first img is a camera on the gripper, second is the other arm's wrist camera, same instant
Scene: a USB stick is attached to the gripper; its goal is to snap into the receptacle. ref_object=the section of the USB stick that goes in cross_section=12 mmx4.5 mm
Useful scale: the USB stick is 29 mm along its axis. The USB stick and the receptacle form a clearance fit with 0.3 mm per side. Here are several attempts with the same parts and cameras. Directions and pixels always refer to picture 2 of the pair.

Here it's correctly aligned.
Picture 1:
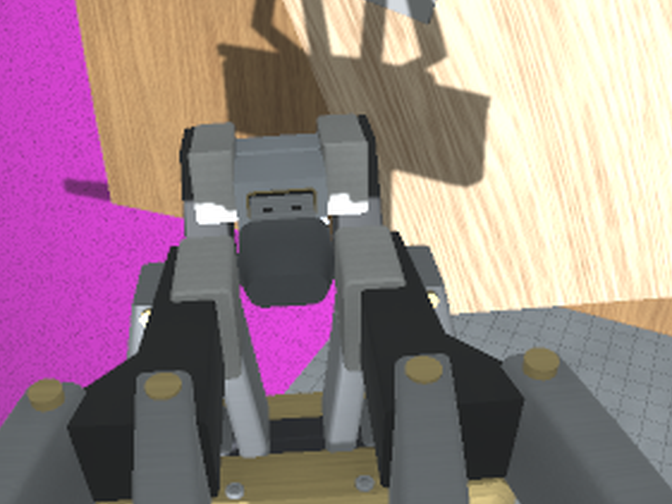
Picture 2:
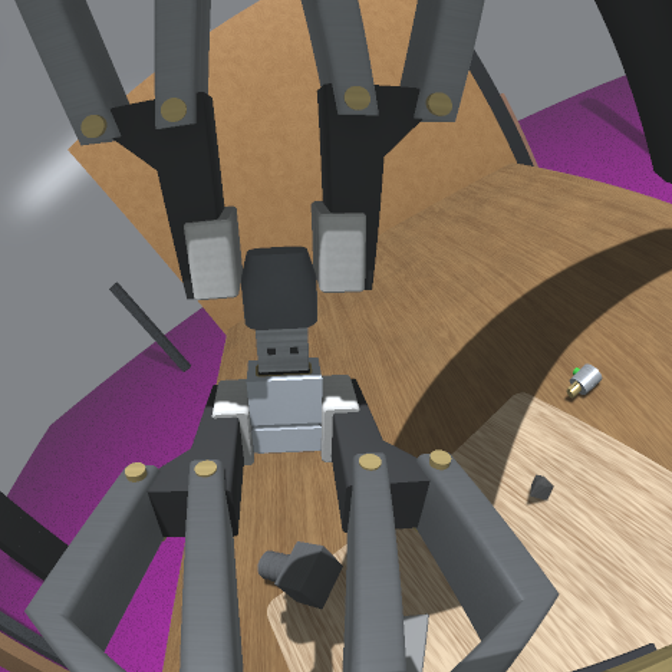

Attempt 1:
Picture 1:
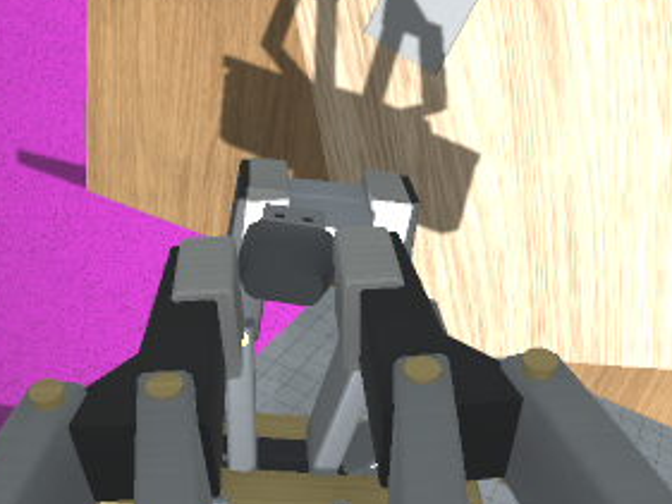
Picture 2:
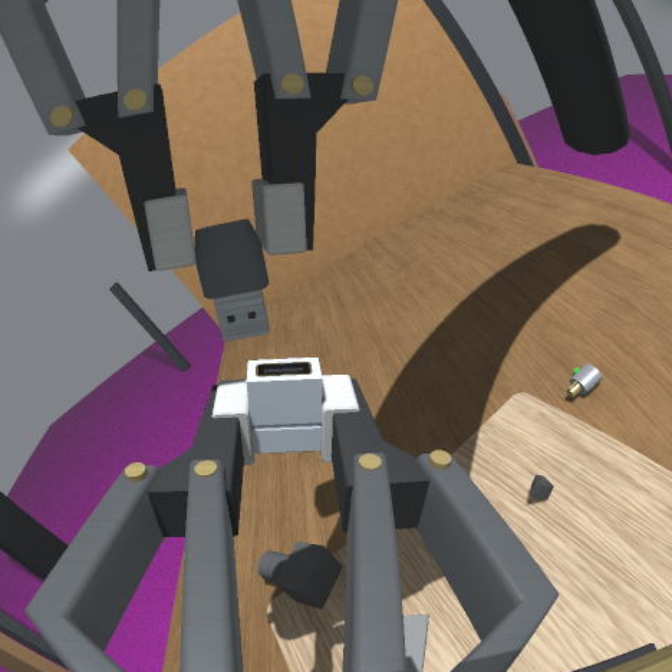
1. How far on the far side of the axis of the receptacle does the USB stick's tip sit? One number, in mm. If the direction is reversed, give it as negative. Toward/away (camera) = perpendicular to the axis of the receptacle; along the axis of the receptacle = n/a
10

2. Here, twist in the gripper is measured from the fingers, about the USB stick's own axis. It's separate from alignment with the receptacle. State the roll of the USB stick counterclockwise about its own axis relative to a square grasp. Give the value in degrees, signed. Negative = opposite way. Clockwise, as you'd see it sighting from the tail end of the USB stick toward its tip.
-11

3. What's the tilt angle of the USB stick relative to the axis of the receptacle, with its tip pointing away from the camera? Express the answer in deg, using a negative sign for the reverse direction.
-6

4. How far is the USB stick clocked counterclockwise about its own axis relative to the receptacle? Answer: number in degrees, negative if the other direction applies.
0
